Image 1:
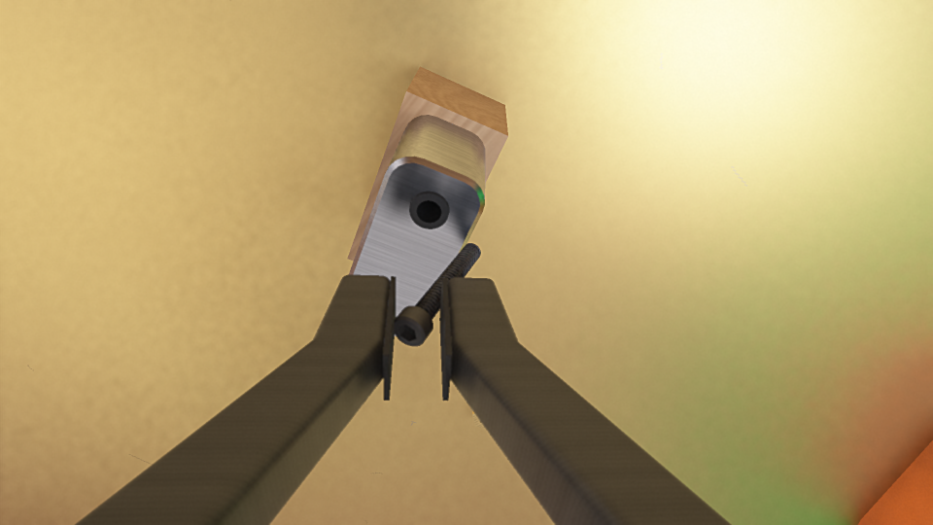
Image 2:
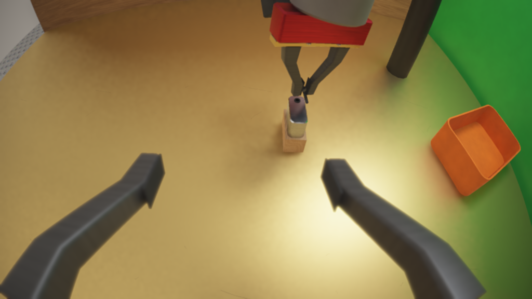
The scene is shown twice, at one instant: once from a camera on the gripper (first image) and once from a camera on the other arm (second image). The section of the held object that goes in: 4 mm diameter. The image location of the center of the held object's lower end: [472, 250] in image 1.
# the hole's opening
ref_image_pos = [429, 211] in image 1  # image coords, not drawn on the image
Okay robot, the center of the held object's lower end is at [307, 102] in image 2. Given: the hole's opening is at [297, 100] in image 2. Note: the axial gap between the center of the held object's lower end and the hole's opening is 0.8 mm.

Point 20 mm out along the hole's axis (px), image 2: [299, 87]
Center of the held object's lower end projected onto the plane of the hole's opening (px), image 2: [306, 103]
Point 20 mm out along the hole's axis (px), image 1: [417, 266]

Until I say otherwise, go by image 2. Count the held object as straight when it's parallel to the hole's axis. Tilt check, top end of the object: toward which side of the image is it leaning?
Left

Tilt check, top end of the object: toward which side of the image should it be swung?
Right
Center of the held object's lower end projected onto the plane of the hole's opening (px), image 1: [472, 248]
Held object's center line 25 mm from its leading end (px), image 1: [416, 321]
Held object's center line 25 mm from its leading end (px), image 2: [303, 89]

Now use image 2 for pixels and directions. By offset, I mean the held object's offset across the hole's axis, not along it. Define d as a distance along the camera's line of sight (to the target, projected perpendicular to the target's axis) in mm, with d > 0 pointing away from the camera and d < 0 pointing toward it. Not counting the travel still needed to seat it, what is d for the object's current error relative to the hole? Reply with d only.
-1.5

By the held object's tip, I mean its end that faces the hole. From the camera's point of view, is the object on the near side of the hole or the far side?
The near side.
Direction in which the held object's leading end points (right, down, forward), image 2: [0.29, 0.42, 0.86]

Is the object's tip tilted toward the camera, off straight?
No.

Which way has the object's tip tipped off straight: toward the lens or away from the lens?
Away from the lens, by 13°.
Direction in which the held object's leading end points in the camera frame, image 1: [0.39, -0.49, 0.78]
